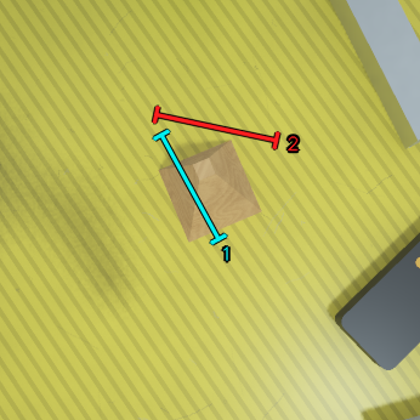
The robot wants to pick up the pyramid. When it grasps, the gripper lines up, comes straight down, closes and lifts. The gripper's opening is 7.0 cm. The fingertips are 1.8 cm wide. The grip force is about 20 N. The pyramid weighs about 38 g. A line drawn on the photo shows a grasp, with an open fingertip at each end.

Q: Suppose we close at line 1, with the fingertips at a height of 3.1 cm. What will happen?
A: It's held firmly, and lifts cleanly.
